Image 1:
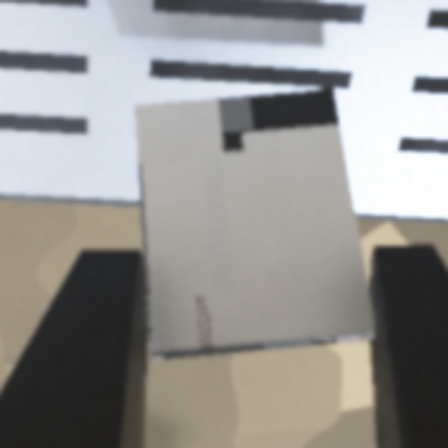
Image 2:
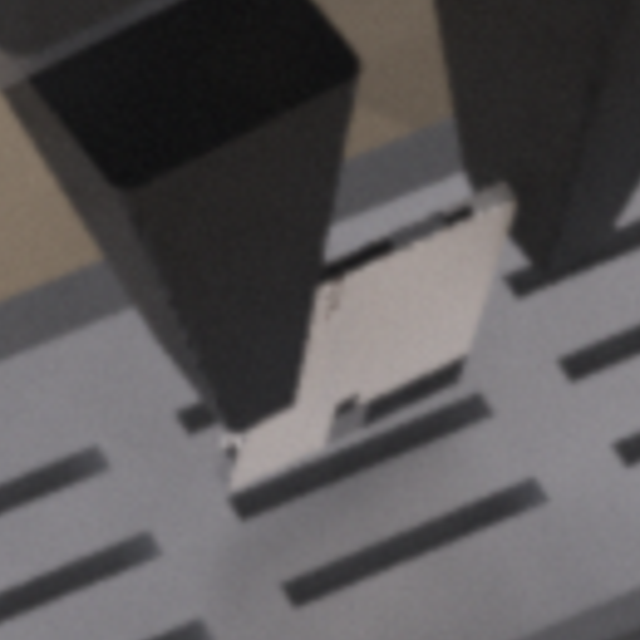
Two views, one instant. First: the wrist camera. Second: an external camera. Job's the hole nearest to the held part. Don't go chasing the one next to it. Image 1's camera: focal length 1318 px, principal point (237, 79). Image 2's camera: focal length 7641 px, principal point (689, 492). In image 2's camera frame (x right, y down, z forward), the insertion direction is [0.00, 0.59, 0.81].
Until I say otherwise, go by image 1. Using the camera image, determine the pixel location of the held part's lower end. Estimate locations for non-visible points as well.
(234, 100)

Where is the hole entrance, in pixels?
(251, 74)

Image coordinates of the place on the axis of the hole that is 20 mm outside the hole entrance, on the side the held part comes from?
(253, 194)

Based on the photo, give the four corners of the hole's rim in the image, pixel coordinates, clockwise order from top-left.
(150, 59), (353, 71), (350, 89), (149, 77)

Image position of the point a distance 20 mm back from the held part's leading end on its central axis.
(251, 247)

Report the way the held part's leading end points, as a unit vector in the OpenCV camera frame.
[-0.10, -0.81, 0.58]

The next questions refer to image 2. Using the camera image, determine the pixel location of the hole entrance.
(361, 456)

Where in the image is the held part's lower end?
(336, 429)

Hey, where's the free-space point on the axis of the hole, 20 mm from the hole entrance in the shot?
(352, 317)

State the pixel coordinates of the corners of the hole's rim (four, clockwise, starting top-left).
(225, 497), (479, 390), (495, 415), (241, 522)

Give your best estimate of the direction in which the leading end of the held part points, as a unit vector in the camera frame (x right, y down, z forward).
[-0.19, 0.48, 0.86]

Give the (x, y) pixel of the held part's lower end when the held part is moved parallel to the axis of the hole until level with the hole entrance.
(339, 463)

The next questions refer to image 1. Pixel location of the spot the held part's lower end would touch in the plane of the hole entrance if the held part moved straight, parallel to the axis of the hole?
(234, 72)

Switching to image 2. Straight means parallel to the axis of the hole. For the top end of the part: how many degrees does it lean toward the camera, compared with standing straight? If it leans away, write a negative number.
+7.8°

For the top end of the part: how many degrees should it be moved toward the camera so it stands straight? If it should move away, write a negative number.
-7.8°

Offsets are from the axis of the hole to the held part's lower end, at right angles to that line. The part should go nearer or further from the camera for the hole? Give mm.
Further, 0.6 mm.

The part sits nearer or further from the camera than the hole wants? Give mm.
Nearer, 0.6 mm.

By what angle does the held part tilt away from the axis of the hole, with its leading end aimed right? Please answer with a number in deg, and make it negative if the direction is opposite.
-10.2

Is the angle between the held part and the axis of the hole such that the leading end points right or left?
left

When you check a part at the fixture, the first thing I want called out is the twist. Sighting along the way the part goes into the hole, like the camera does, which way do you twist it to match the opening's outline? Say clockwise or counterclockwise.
clockwise

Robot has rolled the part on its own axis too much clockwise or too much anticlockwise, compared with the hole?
anticlockwise

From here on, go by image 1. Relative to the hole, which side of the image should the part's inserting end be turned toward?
Right

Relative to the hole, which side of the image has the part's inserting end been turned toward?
Left

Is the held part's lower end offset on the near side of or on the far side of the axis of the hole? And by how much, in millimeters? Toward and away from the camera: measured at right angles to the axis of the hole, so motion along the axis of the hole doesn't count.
0.4 mm to the near side

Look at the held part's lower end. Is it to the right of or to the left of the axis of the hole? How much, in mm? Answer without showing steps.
2.0 mm left

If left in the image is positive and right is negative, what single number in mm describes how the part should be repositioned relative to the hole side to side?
-2.0 mm
